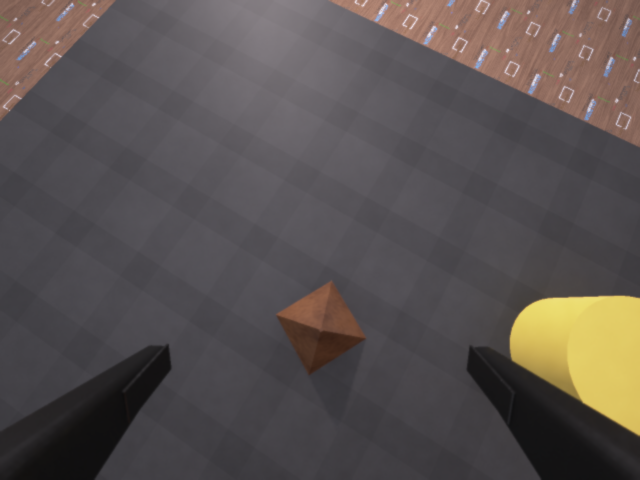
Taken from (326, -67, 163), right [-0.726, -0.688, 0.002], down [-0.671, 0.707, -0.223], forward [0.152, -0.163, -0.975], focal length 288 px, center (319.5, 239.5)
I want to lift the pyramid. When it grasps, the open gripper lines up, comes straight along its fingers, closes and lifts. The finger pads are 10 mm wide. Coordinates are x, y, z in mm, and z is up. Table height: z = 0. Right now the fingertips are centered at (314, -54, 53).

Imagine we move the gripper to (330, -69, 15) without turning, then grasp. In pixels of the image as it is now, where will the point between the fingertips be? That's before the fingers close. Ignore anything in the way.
(316, 296)

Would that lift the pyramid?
No.

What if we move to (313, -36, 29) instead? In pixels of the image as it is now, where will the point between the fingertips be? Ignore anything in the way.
(291, 381)

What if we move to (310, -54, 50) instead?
(326, 362)

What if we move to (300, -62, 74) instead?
(373, 383)
